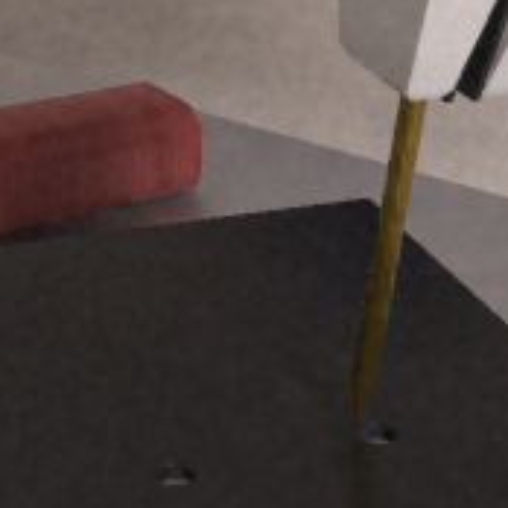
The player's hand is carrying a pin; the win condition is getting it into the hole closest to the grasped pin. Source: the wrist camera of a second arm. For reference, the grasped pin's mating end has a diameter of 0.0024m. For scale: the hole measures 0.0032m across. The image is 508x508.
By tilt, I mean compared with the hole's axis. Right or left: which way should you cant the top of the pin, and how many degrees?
Left, 7.1 degrees
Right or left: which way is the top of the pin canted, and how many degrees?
Right, 7.1 degrees
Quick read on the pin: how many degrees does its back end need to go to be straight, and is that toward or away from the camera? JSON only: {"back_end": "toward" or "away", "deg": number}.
{"back_end": "toward", "deg": 4.3}
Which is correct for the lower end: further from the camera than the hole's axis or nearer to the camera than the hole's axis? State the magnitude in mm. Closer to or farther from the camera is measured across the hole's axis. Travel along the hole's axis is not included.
1.9 mm further
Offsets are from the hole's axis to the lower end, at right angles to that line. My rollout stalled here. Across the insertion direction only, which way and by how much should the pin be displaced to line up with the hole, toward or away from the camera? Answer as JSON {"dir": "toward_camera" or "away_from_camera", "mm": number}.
{"dir": "toward_camera", "mm": 1.9}
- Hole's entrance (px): (377, 432)
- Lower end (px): (356, 419)
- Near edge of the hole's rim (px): (377, 441)
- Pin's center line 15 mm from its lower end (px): (383, 270)
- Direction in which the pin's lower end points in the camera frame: [-0.18, 0.92, 0.35]
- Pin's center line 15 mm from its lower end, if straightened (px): (362, 273)
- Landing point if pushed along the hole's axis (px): (356, 421)
